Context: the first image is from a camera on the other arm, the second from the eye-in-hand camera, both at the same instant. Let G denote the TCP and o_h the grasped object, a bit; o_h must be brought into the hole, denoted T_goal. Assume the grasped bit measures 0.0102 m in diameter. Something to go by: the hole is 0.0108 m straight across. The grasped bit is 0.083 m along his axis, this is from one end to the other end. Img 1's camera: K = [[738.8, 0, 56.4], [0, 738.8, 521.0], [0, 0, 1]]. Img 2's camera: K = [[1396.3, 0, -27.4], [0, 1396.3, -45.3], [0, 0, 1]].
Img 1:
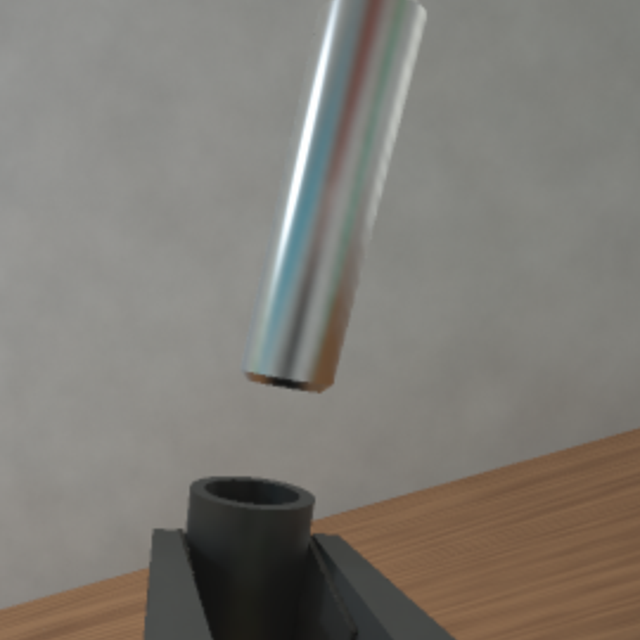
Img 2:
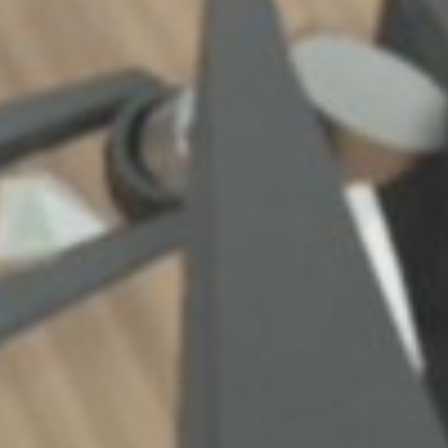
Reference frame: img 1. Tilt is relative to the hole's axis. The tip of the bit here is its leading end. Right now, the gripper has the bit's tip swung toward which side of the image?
Left
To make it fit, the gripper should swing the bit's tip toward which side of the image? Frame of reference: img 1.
Right
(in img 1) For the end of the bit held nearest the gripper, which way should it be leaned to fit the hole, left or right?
left
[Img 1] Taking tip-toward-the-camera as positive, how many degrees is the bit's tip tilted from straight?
4 degrees
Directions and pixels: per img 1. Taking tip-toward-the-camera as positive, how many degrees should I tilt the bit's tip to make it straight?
-4 degrees
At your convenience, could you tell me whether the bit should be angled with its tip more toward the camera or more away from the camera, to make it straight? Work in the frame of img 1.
Away
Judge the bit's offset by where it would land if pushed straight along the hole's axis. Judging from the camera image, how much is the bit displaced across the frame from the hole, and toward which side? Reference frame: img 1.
2.0 mm toward the right
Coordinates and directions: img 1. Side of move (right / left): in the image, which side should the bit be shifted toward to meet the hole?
Left
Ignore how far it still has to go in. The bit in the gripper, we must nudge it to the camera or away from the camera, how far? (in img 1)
To the camera, 1.1 mm.
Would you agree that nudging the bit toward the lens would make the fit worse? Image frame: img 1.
No
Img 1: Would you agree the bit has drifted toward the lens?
No
